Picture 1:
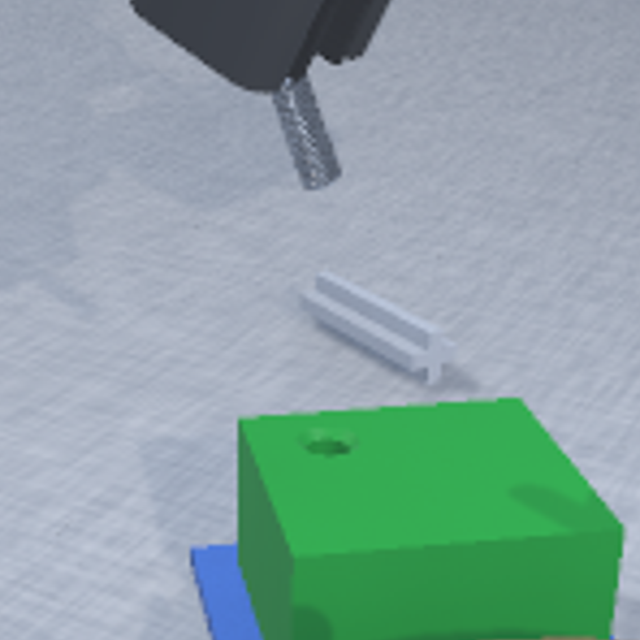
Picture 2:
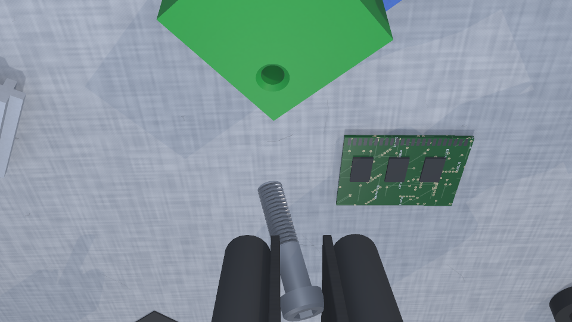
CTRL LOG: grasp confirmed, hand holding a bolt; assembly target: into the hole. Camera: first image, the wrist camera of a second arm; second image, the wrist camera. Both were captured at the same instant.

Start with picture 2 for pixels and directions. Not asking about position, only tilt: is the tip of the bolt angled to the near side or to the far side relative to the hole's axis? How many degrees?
Near side, 15 deg
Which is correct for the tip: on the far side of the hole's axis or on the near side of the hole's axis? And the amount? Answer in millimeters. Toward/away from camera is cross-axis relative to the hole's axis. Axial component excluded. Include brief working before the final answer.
Picture 2: tip at (269,186), hole at (272,78)
Picture 1: tip at (322,181), hole at (328,440)
Let g be the gap along the axis, d the offset away from picture 2's camera, and s the offset to the right in picture 2
s ≈ -0.6 mm
In picture 2 it looks 25.1 mm out along the axis: 0.59 g + 0.81 d = 25.1
In picture 1 it looks 35.9 mm out along the axis: 0.9 g + 0.21 d - 0.39 s = 35.9
Solving: g = 39.0 mm, d = 2.6 mm
So: Far side, 2.6 mm
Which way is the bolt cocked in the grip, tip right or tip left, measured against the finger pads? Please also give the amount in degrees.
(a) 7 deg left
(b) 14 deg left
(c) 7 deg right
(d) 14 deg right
b
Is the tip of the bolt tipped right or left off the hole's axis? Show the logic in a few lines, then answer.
Tip at (269,186)
30 mm back along its center line: (304,310)
If it were straight, that would be at (268,299)
The difference has a component of 37.1 px right
At about 4.96 px/mm, that's 37.1 / 4.96 = 7.5 mm
Its rear end leans asin(7.5 / 30) = 14° that way, so its tip points left
So: Left
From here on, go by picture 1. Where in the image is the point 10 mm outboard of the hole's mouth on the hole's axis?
(330,379)
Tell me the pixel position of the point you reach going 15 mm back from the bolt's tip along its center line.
(287,81)
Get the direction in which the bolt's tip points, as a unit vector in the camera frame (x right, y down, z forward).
[0.35, 0.80, 0.49]
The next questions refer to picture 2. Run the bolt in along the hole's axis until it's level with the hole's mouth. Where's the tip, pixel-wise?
(270,85)
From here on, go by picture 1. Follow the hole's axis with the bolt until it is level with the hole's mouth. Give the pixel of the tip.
(315,435)
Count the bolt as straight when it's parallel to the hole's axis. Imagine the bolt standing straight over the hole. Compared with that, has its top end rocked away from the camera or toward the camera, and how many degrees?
Toward the camera, 6 degrees.
